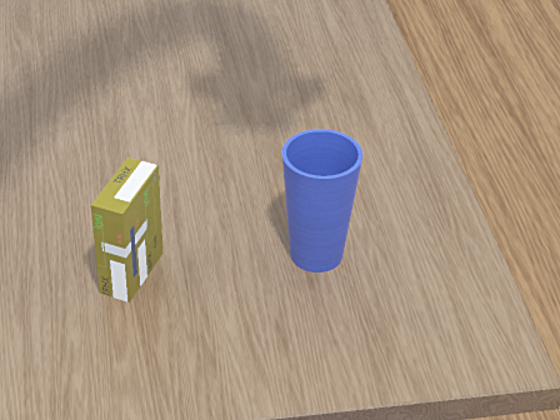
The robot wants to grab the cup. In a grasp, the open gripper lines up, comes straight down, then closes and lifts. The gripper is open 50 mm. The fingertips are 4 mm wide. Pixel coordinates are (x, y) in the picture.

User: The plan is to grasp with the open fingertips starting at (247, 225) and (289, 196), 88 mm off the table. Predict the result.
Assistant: A finger hits the cup on the way in.
